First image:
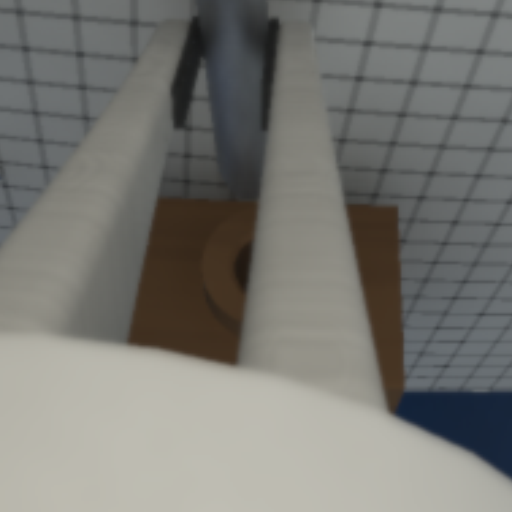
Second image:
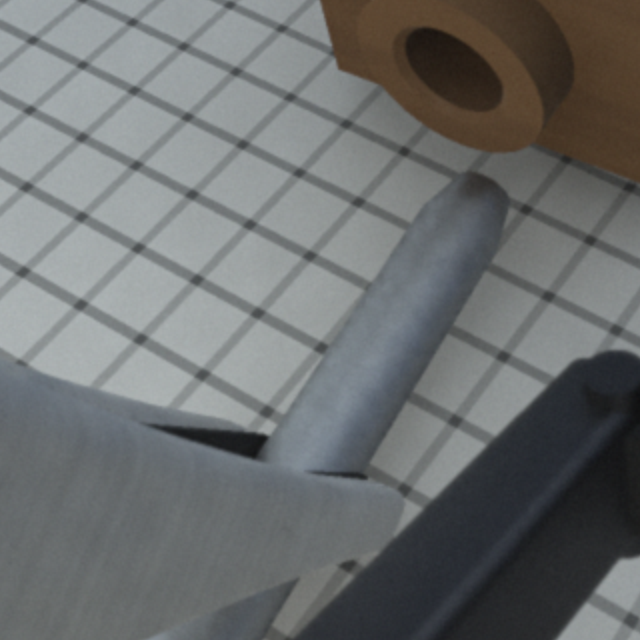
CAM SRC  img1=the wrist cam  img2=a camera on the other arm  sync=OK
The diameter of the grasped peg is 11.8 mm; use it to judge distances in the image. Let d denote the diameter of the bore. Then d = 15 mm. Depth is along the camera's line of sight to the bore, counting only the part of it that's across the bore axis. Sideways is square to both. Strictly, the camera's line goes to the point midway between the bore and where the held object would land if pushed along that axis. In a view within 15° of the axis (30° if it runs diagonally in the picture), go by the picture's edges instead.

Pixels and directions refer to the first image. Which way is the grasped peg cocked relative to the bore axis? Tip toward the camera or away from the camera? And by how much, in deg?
Toward, 1.0 degrees

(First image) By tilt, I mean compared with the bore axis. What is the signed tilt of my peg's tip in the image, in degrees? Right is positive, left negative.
2.5°

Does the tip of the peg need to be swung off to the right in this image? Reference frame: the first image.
No.

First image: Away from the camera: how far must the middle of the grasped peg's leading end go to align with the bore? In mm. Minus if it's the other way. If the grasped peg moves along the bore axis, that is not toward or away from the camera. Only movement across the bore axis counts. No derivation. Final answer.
-17.6

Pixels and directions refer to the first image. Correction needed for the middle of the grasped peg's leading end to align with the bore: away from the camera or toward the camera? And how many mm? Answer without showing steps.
Toward, 17.6 mm
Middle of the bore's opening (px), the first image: (270, 264)
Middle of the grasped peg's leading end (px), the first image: (248, 182)
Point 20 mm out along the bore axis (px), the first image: (272, 217)
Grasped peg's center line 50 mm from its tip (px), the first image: (234, 26)
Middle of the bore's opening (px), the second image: (449, 76)
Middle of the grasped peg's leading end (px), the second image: (483, 191)
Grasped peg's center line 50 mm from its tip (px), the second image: (283, 507)
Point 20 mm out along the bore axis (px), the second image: (364, 184)
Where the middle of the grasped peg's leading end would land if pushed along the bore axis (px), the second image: (497, 172)
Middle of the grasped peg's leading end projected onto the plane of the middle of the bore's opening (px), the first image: (248, 191)
